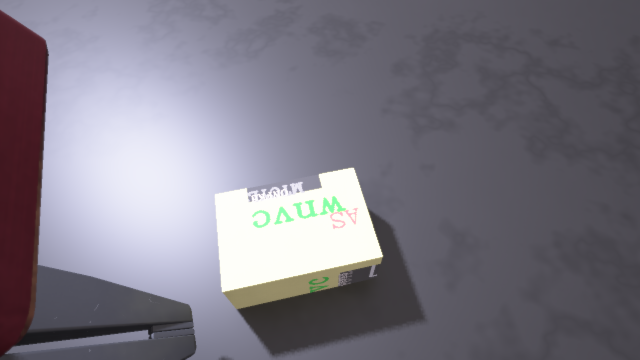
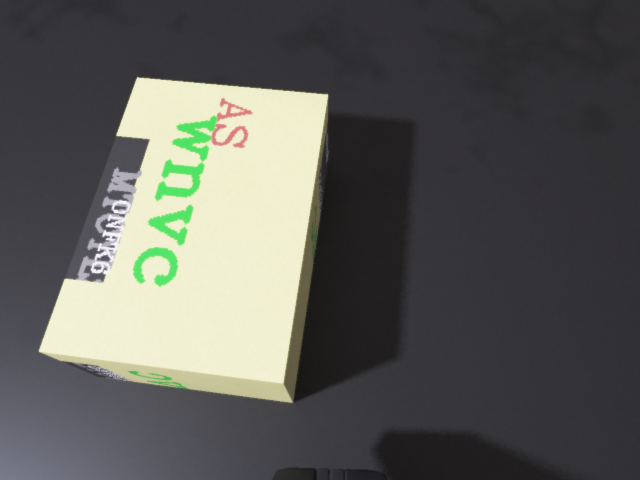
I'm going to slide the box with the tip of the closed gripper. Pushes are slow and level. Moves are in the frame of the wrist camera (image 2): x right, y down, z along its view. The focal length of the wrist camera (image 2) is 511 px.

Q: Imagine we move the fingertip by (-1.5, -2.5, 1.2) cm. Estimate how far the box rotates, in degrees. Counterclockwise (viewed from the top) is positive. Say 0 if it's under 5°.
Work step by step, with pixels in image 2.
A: The push goes from (330, 475) to (254, 327).
In image 2, it goes mostly up.
The center of mass is at (213, 235). Projected to the push's height, it's at (205, 221).
The push's line passes through the center of mass.
Pushing up, through the center of mass, slides it with almost no turn.
Answer: 0
